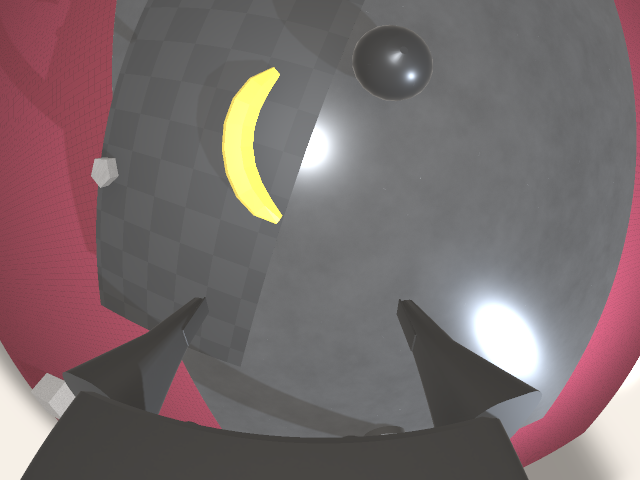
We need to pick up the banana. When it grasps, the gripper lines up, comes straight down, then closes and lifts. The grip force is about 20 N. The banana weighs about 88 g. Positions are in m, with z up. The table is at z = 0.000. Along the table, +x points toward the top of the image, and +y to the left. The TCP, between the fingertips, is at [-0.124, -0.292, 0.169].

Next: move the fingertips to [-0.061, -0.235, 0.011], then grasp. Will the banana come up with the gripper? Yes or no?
Yes

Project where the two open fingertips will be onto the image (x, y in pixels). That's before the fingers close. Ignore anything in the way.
[210, 163] and [302, 158]

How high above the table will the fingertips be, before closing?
0.011 m

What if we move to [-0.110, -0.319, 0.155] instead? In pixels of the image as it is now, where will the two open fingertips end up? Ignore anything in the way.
[258, 269] and [439, 268]

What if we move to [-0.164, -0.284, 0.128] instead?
[228, 319] and [364, 322]

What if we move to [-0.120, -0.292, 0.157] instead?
[214, 287] and [393, 288]

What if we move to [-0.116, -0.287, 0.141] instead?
[214, 267] and [378, 267]
